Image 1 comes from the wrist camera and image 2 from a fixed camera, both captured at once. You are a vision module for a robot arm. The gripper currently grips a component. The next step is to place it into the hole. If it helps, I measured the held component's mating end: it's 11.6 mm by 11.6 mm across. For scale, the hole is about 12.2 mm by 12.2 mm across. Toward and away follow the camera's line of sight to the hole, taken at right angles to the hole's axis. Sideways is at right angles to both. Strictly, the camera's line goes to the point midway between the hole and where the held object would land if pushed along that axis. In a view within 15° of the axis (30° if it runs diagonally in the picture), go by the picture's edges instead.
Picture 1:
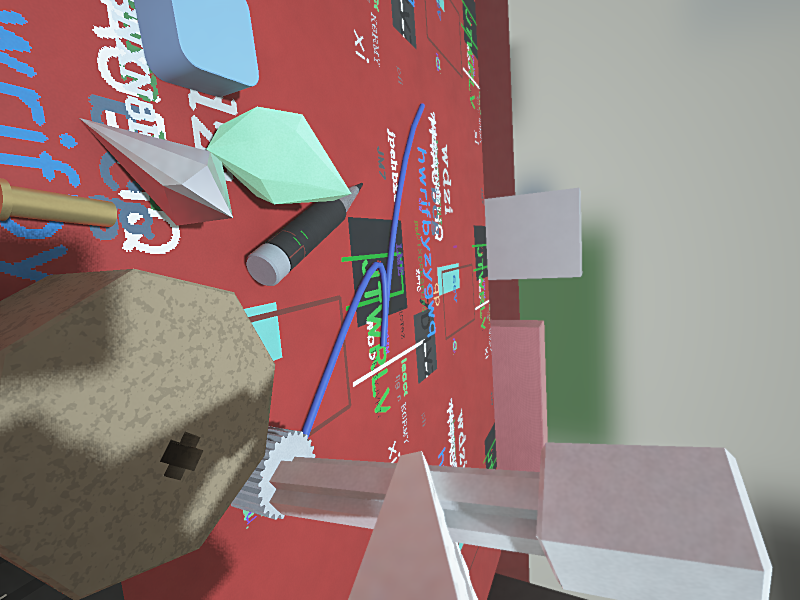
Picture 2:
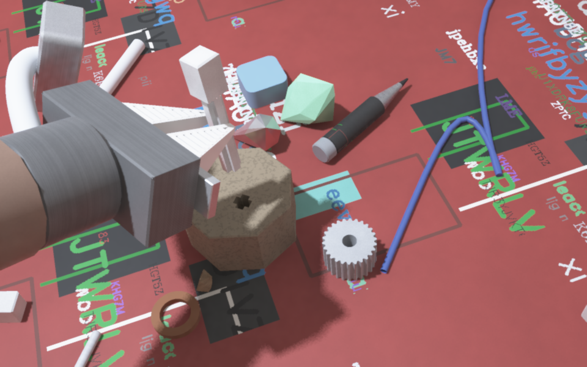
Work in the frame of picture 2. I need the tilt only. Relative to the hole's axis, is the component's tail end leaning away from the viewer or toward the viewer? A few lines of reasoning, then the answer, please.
Leading end at x=231, y=166
50 mm back along its center line: x=213, y=106
If it were straight, that would be at x=218, y=112
The difference has a component of 7.8 px away from the viewer
At about 1.2 px/mm, that's 7.8 / 1.2 = 6.5 mm
Its tail end leans asin(6.5 / 50) = 7° that way, so its leading end points toward the viewer
Final answer: away
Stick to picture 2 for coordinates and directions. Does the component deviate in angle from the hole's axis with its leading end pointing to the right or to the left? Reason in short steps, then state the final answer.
Leading end at x=231, y=166
50 mm back along its center line: x=213, y=106
If it were straight, that would be at x=218, y=112
The difference has a component of 3.1 px to the left
At about 1.7 px/mm, that's 3.1 / 1.7 = 1.8 mm
Its tail end leans asin(1.8 / 50) = 2° that way, so its leading end points to the right
Final answer: right
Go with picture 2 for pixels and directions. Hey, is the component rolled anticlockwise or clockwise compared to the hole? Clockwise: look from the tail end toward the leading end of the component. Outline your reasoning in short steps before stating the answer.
Across its leading end, its midline runs from x=225, y=171 to x=238, y=161
Matched to the hole, that would run from x=227, y=172 to x=235, y=160
So it's rolled about 20° clockwise
Final answer: clockwise
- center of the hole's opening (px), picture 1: x=182, y=455
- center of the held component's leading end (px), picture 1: x=288, y=484
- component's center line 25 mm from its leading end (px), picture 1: x=375, y=494
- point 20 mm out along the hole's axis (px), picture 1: x=232, y=467
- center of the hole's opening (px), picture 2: x=242, y=201
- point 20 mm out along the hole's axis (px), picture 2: x=238, y=184
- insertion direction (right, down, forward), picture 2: [0.08, 0.61, 0.79]
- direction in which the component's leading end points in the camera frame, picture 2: [0.14, 0.70, 0.70]
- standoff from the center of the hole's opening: 40.0 mm
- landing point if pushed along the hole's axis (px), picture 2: x=240, y=202
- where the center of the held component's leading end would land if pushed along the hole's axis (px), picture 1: x=179, y=457
